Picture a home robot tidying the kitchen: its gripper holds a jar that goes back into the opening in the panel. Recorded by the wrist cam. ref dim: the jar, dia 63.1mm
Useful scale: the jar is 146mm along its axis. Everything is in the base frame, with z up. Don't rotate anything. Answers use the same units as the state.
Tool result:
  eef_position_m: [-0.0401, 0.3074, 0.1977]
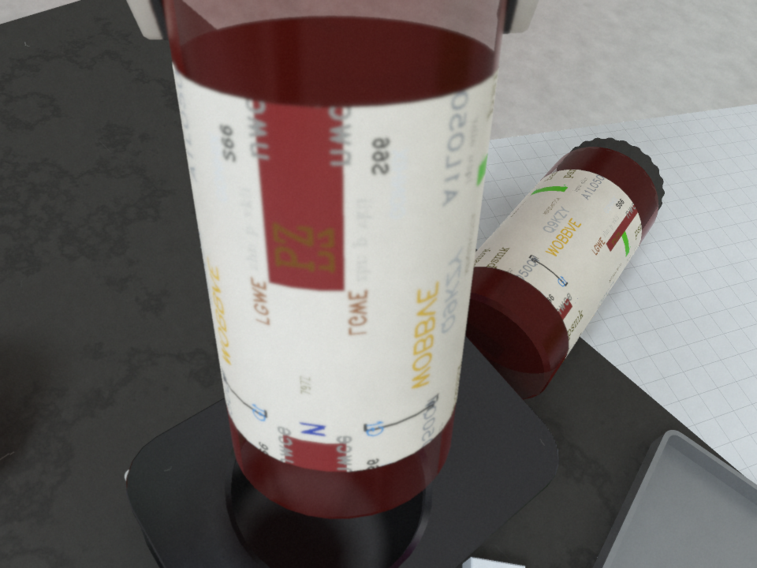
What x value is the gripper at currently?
-0.0401
